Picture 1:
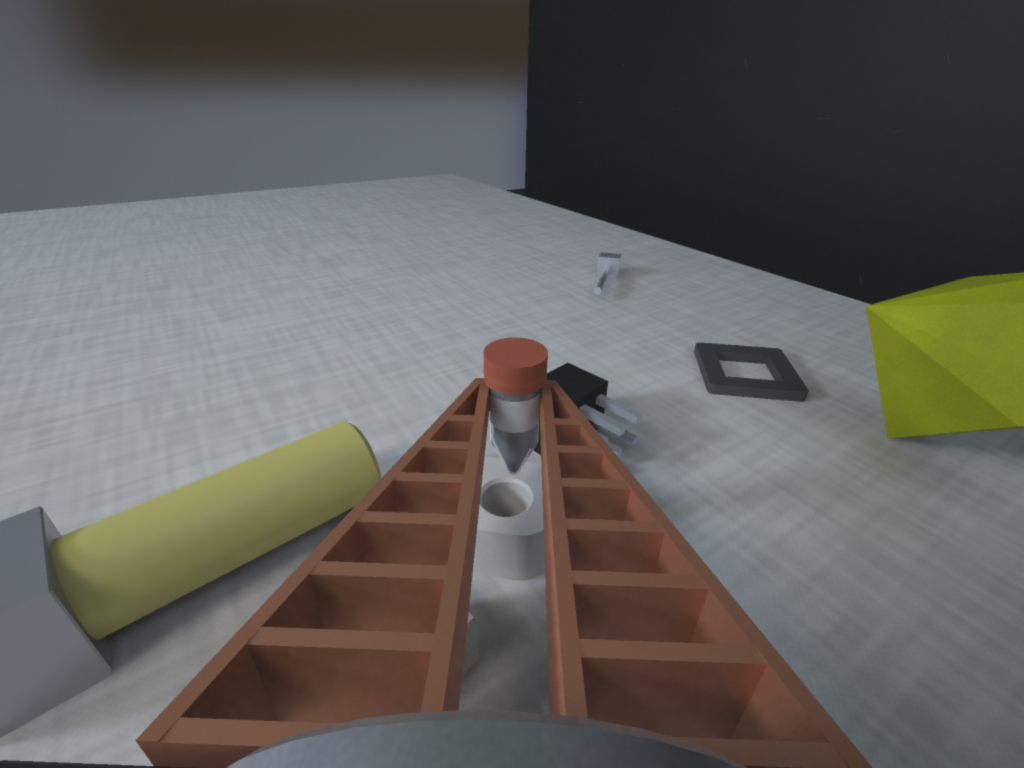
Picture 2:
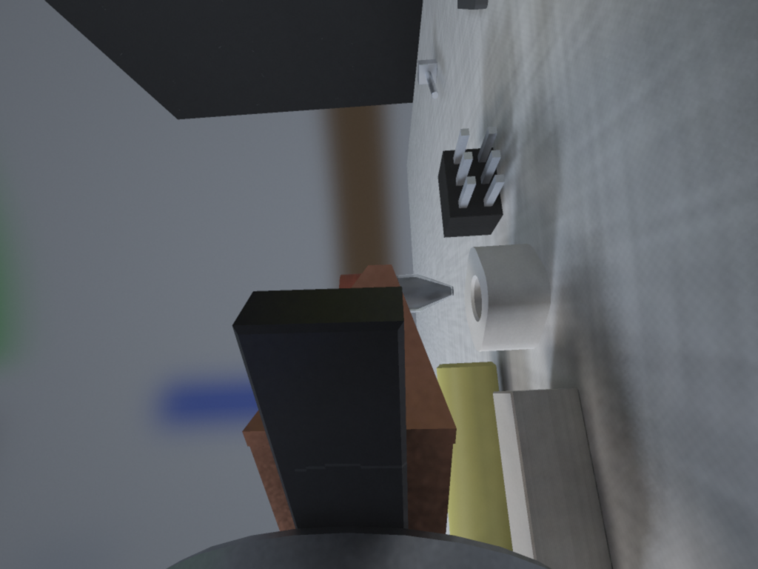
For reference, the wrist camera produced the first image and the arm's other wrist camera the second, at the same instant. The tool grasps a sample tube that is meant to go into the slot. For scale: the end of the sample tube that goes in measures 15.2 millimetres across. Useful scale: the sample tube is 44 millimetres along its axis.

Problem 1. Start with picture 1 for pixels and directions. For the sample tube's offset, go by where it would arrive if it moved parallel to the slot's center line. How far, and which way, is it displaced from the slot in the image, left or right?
2 mm right
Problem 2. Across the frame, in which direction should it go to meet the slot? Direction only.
left
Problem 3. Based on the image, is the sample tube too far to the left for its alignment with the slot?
No
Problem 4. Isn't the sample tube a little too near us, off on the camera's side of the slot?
No
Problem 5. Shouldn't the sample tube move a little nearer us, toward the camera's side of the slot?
Yes
